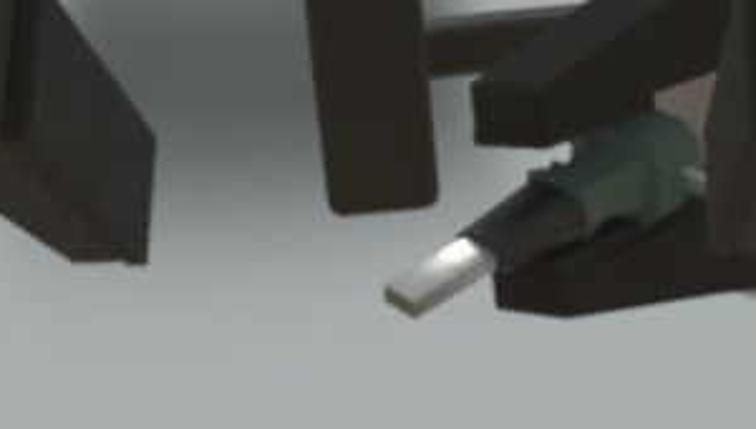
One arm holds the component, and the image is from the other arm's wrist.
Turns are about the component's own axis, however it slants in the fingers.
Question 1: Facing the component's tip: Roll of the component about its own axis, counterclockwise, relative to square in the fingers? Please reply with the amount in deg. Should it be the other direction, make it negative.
-18
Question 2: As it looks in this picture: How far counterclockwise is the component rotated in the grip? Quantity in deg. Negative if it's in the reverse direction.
-18
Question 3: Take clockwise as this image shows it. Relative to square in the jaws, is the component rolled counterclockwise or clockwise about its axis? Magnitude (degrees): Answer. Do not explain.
18 degrees clockwise
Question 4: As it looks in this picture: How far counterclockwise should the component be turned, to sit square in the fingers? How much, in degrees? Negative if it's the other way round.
18
